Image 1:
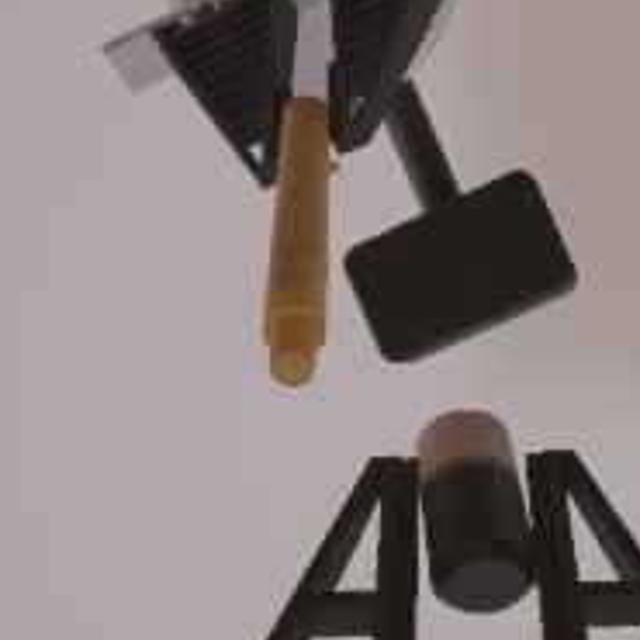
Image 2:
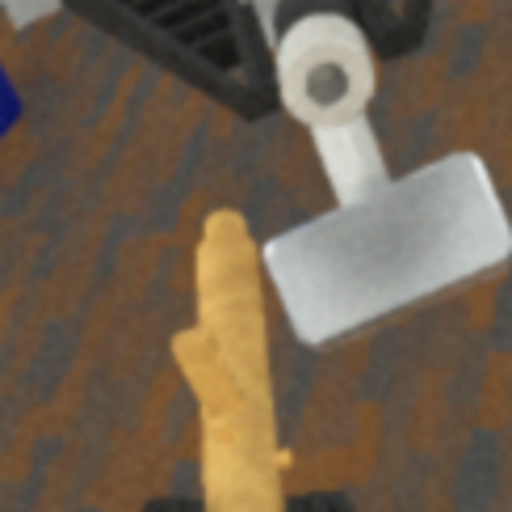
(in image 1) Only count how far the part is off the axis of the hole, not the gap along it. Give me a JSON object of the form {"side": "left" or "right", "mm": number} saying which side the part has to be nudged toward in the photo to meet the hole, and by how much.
{"side": "right", "mm": 20}
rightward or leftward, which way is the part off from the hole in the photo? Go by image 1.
leftward
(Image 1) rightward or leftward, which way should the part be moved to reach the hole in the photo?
rightward
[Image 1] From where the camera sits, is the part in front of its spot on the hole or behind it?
in front
